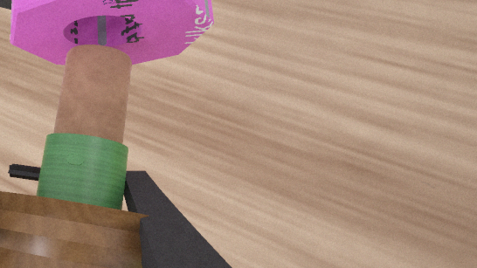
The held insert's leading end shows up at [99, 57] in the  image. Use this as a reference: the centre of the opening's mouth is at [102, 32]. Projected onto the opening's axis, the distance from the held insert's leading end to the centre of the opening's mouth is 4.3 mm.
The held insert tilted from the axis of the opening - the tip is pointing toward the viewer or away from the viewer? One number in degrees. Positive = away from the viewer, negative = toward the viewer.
1
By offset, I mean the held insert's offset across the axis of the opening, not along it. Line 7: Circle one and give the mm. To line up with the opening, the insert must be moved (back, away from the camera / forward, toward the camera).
Forward, toward the camera, 8 mm
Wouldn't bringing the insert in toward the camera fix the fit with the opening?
Yes
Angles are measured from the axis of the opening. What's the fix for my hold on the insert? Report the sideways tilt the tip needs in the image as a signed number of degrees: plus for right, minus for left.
-9°
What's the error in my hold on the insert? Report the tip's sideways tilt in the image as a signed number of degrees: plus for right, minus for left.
9°
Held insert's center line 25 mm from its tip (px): [87, 143]
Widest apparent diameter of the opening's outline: 79 px
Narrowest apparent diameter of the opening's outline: 31 px
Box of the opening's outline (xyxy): [63, 15, 141, 46]
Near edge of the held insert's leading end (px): [99, 45]
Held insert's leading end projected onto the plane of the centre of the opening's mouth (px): [99, 43]
